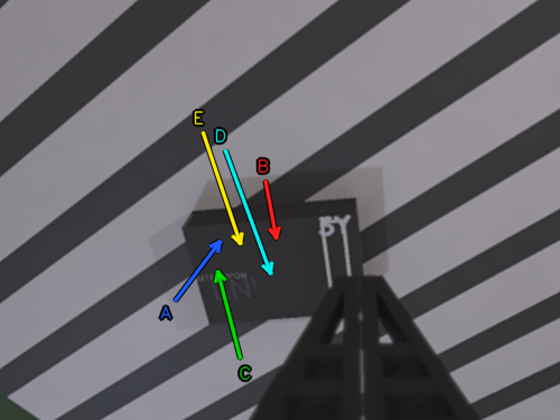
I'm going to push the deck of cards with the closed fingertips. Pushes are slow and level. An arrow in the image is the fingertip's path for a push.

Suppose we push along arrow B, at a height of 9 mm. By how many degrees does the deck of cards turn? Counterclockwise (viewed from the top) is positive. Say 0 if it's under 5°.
0
